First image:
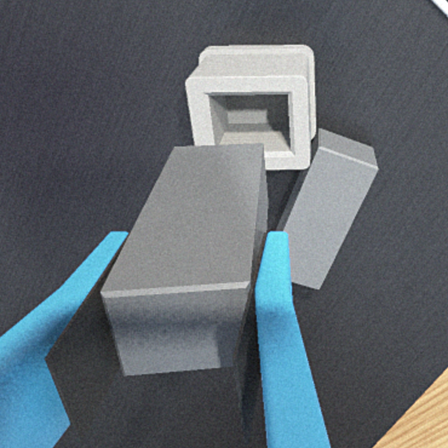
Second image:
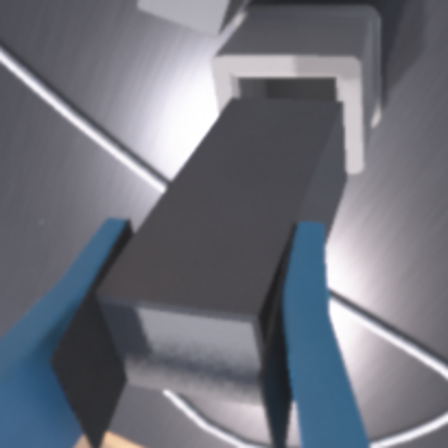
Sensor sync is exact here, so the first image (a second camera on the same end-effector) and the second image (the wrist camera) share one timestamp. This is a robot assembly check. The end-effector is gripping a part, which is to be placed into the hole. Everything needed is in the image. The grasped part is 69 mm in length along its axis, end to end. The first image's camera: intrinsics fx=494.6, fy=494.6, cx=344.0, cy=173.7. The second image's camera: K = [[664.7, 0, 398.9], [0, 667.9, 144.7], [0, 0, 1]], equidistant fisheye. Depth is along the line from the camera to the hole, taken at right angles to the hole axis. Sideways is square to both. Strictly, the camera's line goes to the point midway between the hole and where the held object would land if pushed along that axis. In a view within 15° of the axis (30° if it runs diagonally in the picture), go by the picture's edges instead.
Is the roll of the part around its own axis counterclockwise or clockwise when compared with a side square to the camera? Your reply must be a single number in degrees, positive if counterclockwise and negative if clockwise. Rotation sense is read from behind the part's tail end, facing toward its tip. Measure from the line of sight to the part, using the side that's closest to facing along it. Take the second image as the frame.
28
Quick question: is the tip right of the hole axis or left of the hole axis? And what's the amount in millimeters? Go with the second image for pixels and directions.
Right, 2.7 mm
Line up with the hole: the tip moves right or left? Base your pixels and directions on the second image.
Left
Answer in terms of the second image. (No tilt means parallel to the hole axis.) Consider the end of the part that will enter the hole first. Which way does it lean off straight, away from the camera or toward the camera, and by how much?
Toward the camera, 2°
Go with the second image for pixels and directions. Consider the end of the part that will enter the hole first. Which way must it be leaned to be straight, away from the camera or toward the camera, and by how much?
Away from the camera, 2°
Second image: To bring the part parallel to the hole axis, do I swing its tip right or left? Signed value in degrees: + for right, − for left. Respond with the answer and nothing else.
-3
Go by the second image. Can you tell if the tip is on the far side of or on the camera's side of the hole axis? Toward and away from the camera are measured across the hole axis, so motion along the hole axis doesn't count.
Camera's side
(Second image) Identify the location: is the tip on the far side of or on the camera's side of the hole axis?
Camera's side
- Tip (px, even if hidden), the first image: [223, 174]
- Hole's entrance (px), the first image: [250, 125]
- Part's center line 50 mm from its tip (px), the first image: [199, 272]
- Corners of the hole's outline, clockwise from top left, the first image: [207, 96], [287, 95], [290, 153], [214, 154]
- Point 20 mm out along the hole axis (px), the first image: [242, 149]
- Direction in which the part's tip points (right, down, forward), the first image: [-0.11, -0.44, 0.89]
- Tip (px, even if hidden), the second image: [290, 137]
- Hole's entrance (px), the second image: [288, 116]
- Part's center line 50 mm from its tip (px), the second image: [221, 278]
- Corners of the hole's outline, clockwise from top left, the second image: [235, 79], [335, 79], [339, 152], [244, 149]
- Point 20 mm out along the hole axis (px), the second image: [272, 152]
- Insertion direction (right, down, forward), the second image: [0.05, -0.48, 0.87]
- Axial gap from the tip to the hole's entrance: 24.5 mm
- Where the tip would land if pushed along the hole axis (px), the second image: [308, 94]
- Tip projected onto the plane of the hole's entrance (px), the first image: [235, 143]
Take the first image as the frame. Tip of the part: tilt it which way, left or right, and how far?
3° to the right
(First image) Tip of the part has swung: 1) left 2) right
1
